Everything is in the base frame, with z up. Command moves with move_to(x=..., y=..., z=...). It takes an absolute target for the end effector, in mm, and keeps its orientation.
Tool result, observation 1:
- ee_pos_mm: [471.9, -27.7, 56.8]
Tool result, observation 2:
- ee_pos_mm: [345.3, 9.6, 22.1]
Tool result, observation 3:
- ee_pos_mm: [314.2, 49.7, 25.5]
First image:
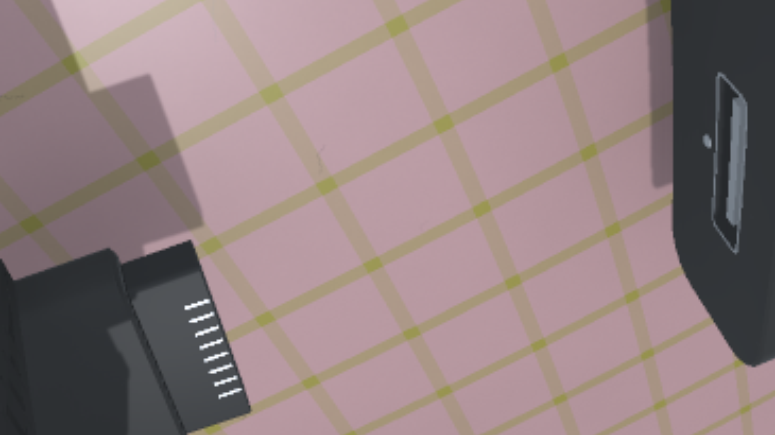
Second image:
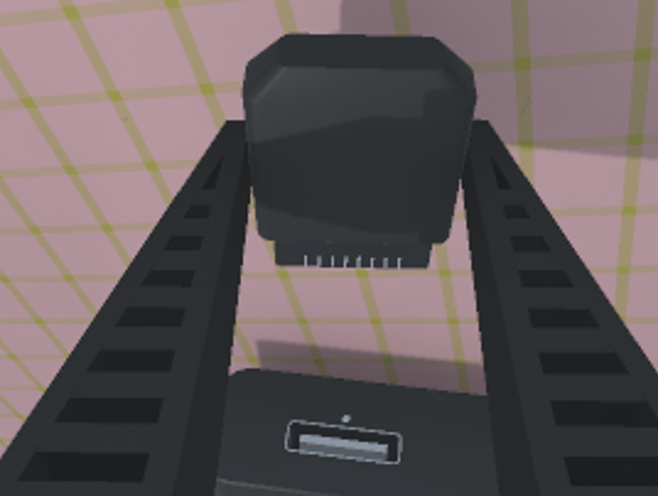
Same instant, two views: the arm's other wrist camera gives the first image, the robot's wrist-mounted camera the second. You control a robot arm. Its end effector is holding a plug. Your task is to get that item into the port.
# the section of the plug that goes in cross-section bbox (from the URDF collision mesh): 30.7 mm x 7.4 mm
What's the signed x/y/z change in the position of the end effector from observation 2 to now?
[-31.1, 40.1, 3.4]

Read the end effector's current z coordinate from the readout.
25.5 mm

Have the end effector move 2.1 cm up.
move_to(x=314.2, y=49.7, z=46.5)
